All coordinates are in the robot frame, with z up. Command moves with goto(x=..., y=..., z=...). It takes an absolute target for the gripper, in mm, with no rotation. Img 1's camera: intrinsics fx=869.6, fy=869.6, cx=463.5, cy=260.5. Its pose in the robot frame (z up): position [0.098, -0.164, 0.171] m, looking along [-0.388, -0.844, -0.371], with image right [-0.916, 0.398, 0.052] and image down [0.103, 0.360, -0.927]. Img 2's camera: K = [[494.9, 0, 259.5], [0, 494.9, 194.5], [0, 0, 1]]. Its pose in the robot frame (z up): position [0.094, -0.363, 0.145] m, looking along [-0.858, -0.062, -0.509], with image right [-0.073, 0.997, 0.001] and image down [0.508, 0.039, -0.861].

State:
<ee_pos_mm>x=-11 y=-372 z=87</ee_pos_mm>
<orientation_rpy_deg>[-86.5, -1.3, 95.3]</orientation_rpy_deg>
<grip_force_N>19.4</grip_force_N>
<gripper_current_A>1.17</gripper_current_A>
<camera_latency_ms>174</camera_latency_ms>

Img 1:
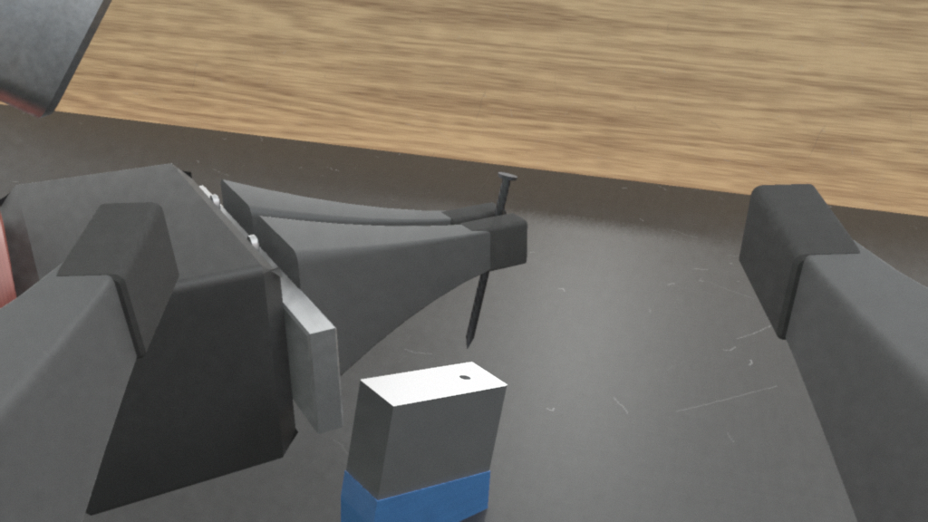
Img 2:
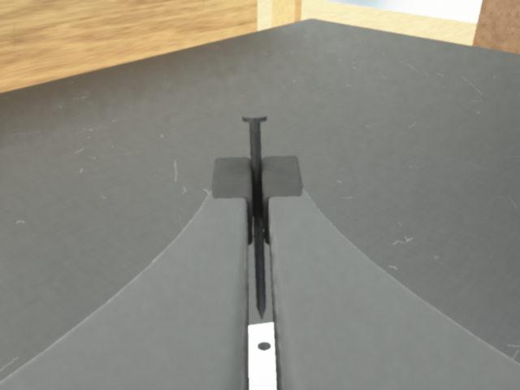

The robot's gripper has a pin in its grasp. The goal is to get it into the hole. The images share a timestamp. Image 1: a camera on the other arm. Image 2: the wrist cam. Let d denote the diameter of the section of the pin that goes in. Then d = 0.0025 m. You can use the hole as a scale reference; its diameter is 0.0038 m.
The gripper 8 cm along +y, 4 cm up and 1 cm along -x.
goto(x=-21, y=-292, z=127)

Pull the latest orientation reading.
[-86.5, -1.3, 95.3]

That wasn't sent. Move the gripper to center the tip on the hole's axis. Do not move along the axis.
goto(x=-12, y=-372, z=87)
